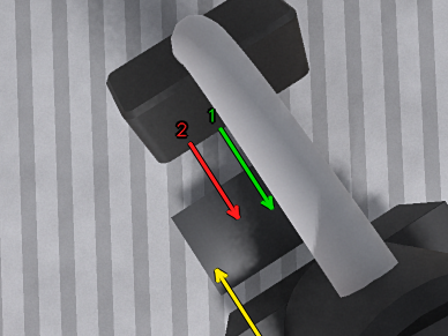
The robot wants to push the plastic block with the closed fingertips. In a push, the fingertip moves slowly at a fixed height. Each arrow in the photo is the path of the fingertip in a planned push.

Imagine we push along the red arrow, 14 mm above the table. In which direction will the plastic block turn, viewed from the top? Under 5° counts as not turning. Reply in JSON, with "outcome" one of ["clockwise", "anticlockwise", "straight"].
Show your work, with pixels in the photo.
The push goes from [190, 143] to [237, 217].
In the photo, it goes mostly down.
The center of mass is at [242, 225].
The push's line passes through the center of mass.
Pushing down, through the center of mass, slides it with almost no turn.
Answer: {"outcome": "straight"}
